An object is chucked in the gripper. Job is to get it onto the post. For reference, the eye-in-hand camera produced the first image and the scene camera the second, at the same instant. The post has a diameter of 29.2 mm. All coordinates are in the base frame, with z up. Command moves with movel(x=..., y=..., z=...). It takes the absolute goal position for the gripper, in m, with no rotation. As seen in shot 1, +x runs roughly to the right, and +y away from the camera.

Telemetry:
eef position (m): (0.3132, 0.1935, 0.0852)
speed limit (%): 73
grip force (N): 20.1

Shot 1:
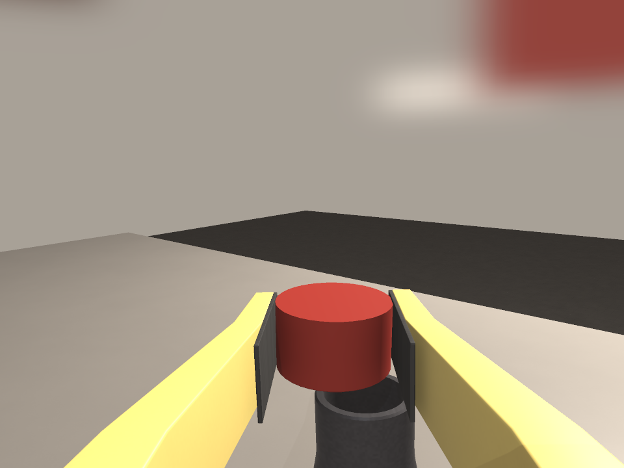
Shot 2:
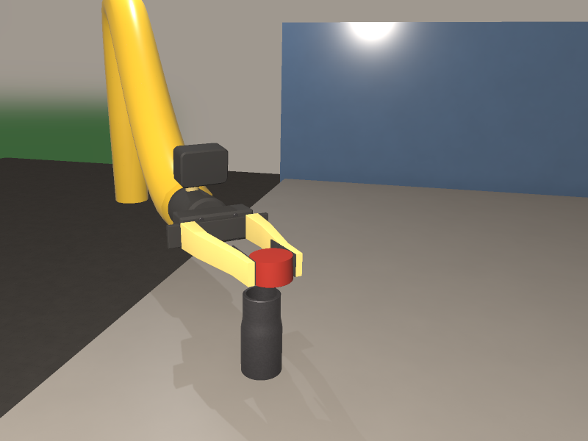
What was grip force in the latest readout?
20.1 N
